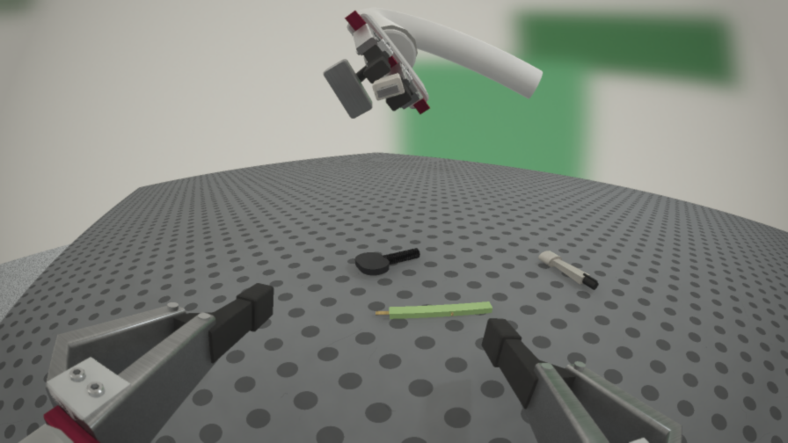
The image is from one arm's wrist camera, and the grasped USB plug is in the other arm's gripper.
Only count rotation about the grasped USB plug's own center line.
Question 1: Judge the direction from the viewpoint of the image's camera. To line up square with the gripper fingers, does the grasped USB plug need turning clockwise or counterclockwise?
counterclockwise
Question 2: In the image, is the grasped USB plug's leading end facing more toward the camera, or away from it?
toward
